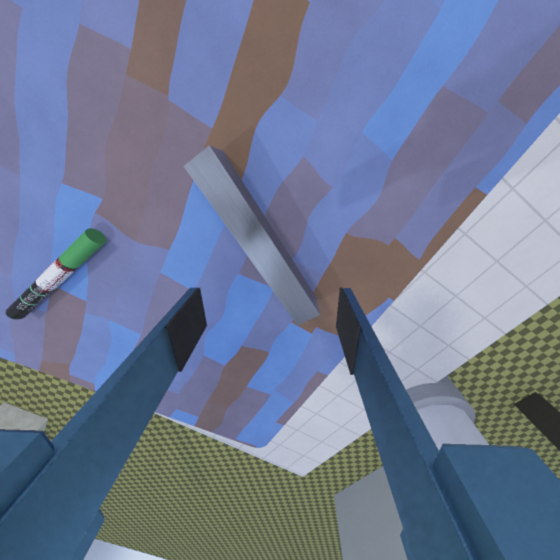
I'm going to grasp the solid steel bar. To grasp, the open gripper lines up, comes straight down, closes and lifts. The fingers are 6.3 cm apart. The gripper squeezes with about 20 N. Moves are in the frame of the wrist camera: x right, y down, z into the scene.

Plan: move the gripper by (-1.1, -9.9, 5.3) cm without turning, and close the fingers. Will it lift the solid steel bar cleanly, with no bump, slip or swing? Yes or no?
No

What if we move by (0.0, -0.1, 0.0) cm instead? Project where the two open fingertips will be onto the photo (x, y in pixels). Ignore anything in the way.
(204, 305) and (337, 306)

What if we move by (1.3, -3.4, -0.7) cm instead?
(226, 232) and (370, 231)
